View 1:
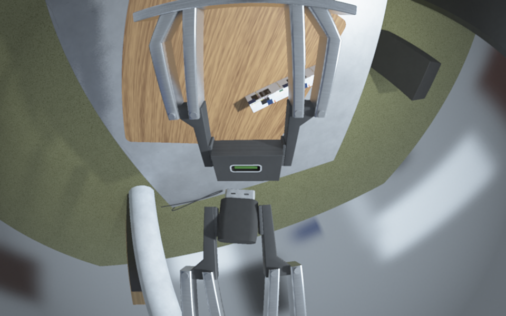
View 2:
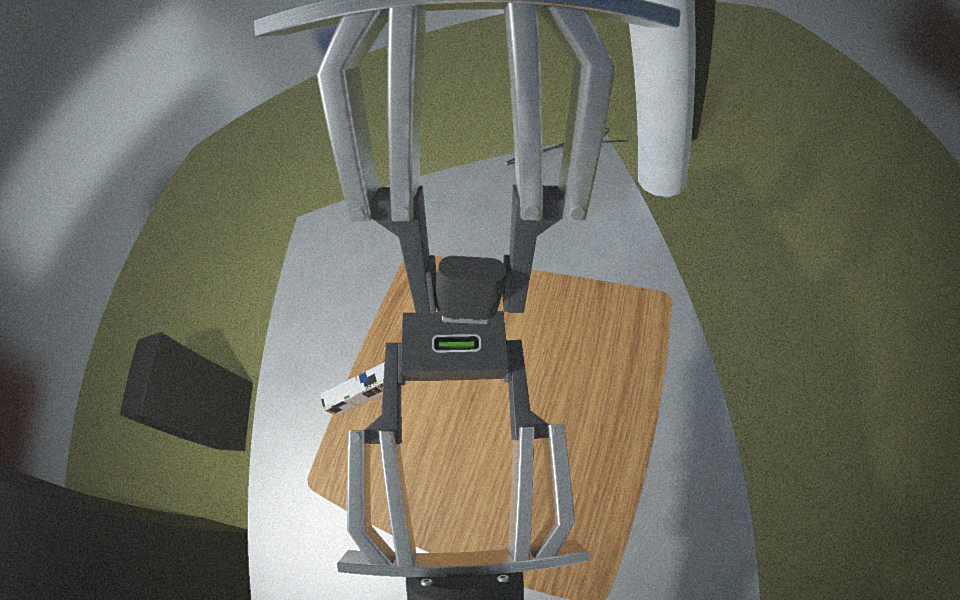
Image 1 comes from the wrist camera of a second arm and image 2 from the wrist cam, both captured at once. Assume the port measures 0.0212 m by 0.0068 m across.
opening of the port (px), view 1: [245, 168]
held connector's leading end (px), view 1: [240, 191]
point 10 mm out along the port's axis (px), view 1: [245, 179]
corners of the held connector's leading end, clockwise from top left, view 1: [225, 188], [255, 190], [254, 194], [226, 192]
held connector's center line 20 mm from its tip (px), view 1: [238, 217]
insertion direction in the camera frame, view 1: [0.00, -0.75, 0.66]
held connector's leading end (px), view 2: [465, 317]
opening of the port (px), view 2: [456, 343]
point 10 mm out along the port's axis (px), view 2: [456, 335]
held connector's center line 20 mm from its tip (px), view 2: [468, 292]
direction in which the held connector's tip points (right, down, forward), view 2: [-0.10, 0.51, 0.85]
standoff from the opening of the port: 16 mm
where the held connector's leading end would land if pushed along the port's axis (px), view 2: [464, 331]
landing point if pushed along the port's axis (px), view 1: [240, 173]
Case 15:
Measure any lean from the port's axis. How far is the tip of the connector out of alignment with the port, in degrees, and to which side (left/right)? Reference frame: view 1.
2 degrees, right
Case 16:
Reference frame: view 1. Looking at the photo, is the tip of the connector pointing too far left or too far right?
It's pointing too far right.
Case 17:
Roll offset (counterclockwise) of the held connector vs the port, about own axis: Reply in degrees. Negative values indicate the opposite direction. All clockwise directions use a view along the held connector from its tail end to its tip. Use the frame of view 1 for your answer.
-4
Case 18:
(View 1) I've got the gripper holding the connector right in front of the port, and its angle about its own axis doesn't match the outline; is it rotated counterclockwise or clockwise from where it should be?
It's rotated 4° clockwise from where it should be.
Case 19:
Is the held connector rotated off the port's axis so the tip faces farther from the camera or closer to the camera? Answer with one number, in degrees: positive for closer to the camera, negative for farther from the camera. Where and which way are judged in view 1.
3
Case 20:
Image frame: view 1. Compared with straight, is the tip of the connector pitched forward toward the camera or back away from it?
The tip is pitched forward toward the camera.
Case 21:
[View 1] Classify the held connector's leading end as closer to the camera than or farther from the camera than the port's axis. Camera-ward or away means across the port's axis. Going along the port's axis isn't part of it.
farther
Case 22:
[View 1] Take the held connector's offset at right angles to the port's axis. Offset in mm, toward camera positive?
-6 mm
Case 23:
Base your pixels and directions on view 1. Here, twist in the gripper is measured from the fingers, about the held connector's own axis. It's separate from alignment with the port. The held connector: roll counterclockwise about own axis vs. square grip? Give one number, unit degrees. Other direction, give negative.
0
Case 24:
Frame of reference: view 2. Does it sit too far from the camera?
Yes.
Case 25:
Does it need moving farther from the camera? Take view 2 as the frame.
No.
